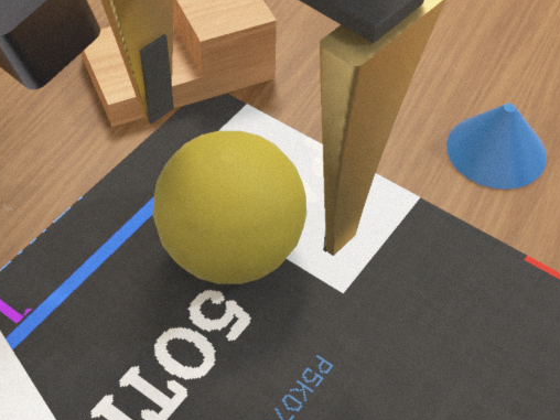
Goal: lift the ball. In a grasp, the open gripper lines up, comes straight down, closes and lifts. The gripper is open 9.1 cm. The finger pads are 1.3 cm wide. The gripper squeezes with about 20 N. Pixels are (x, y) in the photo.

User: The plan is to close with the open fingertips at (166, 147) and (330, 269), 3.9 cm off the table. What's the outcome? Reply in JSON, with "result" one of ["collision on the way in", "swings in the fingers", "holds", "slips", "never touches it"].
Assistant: {"result": "holds"}
